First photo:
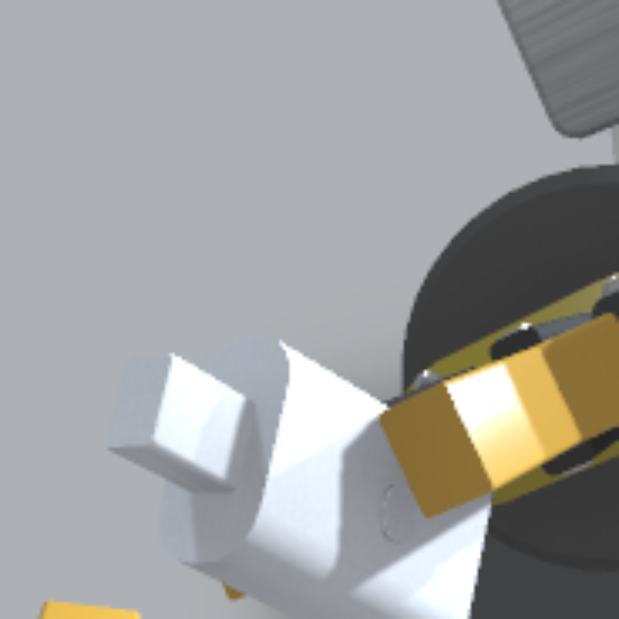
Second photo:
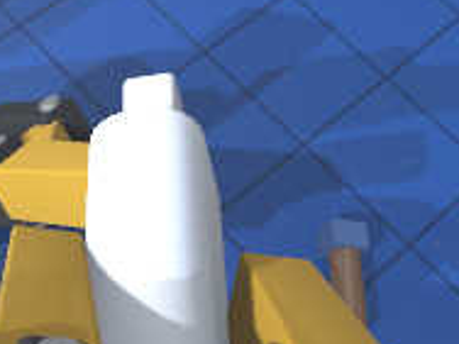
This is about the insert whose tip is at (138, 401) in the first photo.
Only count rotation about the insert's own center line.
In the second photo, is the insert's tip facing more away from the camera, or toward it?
Away
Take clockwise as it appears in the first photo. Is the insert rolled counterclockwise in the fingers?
No
